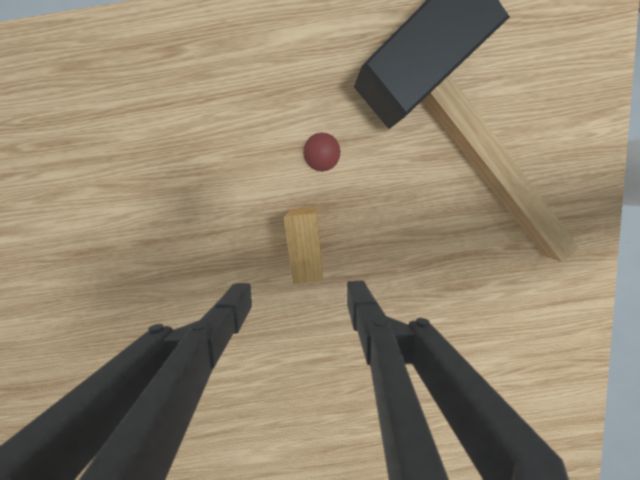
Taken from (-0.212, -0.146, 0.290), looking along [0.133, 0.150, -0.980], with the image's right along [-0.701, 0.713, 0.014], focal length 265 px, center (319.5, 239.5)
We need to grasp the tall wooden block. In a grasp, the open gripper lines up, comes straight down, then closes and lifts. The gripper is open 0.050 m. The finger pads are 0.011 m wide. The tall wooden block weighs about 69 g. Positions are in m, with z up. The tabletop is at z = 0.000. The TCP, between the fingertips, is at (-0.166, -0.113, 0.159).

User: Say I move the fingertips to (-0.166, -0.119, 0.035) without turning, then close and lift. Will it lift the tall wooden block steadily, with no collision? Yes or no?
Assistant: Yes

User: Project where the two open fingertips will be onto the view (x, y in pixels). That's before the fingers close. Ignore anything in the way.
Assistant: (277, 241) and (328, 240)

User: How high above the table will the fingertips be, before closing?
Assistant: 0.035 m
